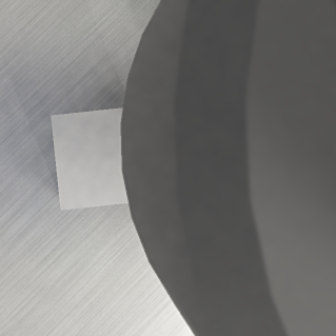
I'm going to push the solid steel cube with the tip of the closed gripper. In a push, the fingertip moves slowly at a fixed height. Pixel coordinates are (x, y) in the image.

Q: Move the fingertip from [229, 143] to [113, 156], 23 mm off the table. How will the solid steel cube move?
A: It slides along with almost no turn.
